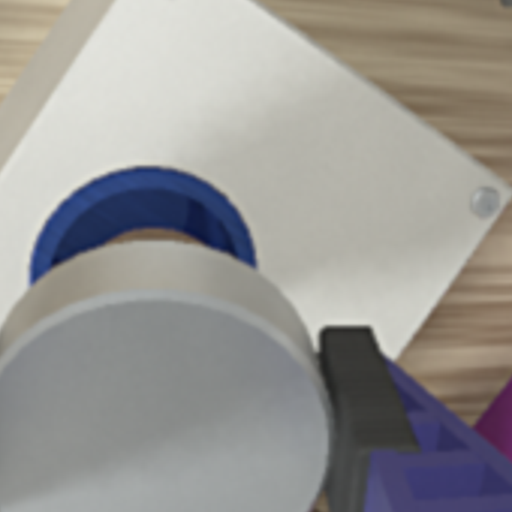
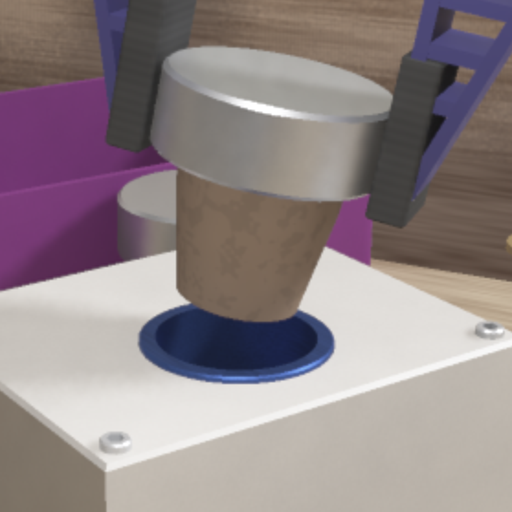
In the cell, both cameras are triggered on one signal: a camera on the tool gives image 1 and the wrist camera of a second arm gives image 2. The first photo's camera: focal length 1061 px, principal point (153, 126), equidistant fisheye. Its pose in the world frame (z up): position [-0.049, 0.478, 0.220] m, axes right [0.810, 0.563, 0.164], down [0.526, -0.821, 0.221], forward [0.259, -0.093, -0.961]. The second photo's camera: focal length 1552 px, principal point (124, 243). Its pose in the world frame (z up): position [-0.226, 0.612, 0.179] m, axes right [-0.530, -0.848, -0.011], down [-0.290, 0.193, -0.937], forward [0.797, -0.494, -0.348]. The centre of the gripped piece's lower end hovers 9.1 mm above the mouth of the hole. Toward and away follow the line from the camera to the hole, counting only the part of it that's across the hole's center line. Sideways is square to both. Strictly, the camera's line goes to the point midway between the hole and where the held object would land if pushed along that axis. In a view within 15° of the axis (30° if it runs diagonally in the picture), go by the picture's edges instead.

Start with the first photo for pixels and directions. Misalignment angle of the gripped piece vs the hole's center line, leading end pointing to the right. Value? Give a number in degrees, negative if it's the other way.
10
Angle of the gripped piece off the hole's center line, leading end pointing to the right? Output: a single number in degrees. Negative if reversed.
10
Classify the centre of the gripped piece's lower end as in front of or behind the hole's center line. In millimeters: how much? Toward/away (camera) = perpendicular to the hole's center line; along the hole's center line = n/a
In front, 0.1 mm
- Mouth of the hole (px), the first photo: (145, 280)
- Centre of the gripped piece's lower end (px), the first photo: (153, 299)
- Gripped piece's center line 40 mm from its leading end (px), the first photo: (153, 430)
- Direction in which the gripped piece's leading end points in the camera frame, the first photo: [0.00, -0.28, 0.96]
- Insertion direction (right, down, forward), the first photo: [-0.16, -0.22, 0.96]
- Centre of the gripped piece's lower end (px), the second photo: (236, 295)
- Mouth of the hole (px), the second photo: (236, 335)
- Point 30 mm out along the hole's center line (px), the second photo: (238, 198)
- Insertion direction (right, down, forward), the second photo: [0.01, 0.94, 0.35]
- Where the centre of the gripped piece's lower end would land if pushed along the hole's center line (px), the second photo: (236, 336)
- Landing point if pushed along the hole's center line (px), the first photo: (144, 279)
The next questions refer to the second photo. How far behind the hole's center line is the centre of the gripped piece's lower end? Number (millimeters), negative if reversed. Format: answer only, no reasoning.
-0.1
